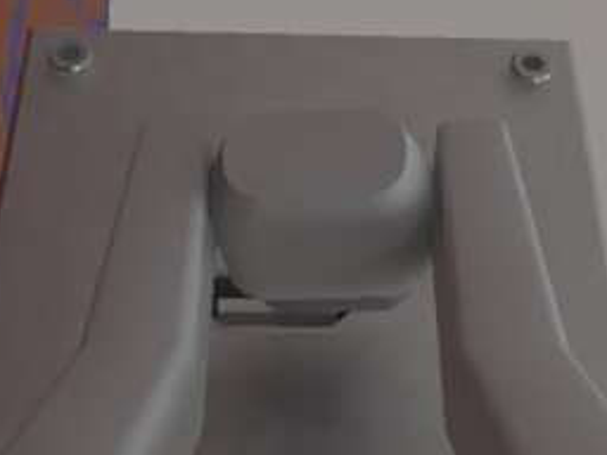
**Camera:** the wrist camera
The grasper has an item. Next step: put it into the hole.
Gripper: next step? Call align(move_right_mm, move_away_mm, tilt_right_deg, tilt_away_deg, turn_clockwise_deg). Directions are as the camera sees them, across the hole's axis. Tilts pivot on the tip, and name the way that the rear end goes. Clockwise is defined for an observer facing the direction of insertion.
align(-5.1, 2.7, 5, 10, 0)

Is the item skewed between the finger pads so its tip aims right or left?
right

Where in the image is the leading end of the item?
[334, 288]

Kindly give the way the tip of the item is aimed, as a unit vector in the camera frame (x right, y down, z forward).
[0.06, 0.48, 0.87]

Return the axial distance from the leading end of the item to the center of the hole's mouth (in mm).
8.0

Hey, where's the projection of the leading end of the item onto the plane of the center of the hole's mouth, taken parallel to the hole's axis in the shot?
[329, 331]
